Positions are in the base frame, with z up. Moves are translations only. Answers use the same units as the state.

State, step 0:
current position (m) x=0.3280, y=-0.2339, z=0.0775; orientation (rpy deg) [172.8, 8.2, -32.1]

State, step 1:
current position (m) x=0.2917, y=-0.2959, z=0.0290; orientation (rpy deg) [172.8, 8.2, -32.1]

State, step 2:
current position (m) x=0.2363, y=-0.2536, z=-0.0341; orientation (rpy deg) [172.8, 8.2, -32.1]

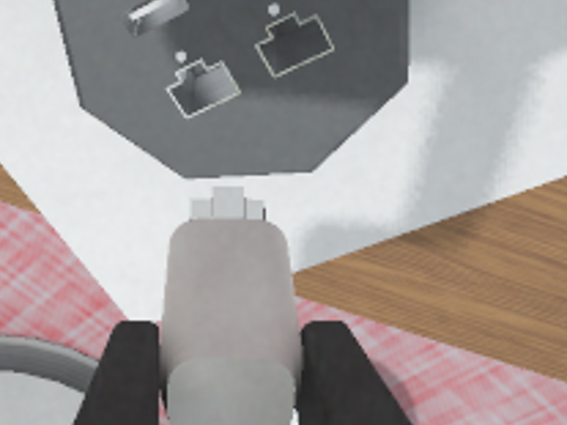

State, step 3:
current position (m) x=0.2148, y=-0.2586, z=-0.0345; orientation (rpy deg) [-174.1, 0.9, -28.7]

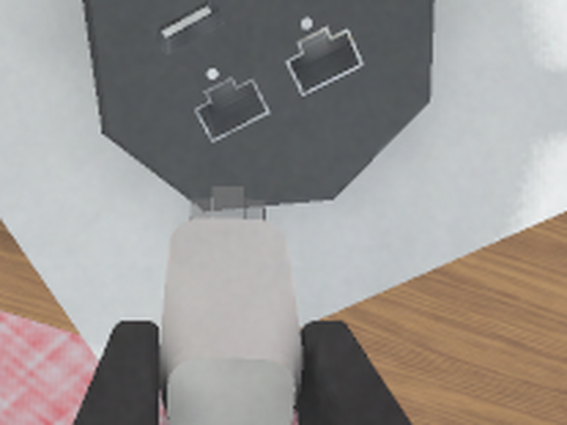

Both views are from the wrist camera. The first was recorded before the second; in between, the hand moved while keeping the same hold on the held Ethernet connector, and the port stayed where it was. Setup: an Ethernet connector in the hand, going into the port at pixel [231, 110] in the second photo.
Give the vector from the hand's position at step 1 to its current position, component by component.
x=-0.0769, y=0.0373, z=-0.0635
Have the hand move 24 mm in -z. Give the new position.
x=0.2148, y=-0.2586, z=-0.0585
